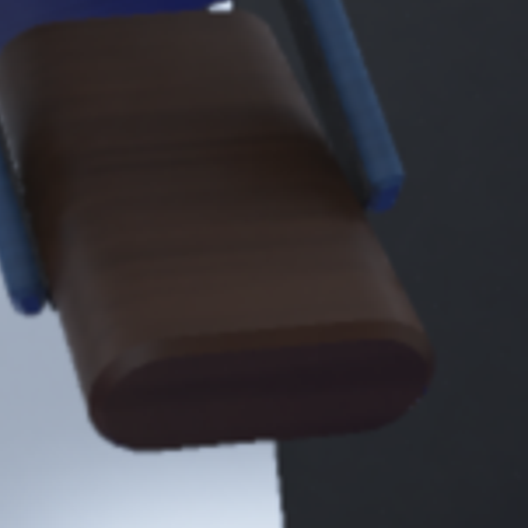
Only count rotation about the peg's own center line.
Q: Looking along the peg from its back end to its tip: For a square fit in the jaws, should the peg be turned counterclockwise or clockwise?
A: Clockwise

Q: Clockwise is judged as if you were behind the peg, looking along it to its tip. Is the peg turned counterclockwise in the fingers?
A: Yes

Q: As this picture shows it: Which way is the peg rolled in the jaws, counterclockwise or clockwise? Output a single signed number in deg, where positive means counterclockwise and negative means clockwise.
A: -15.4

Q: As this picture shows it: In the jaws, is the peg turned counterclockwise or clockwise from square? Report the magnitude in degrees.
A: Clockwise, 15.4 degrees
